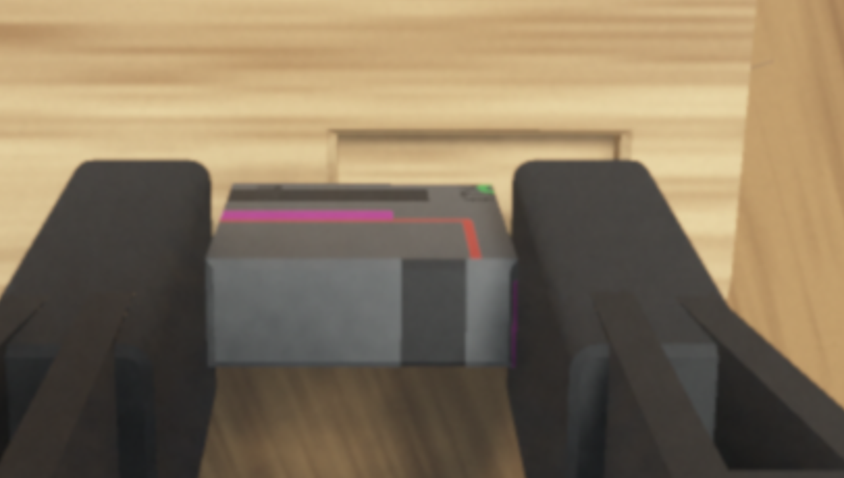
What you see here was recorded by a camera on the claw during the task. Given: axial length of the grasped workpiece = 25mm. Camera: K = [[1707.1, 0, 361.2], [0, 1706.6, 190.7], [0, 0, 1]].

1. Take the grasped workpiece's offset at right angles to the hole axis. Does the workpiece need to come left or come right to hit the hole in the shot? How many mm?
Right, 10 mm
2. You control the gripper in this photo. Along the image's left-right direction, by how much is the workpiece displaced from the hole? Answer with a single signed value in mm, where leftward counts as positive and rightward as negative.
+10 mm
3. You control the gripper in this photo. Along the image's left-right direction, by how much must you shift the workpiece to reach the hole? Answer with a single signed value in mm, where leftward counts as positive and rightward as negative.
-10 mm
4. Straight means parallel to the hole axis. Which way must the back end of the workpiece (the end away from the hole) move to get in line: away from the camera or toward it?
Away from the camera
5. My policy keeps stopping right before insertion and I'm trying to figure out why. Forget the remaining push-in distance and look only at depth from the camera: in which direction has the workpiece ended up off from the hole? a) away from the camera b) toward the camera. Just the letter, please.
b
